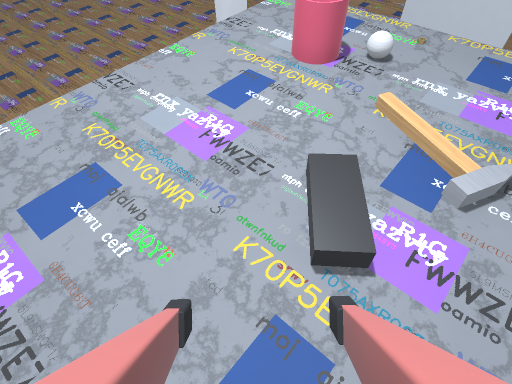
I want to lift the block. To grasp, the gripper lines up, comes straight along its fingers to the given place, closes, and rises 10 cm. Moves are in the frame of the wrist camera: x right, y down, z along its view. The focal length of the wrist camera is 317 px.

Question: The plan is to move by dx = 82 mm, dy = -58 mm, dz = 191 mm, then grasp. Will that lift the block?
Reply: Yes.
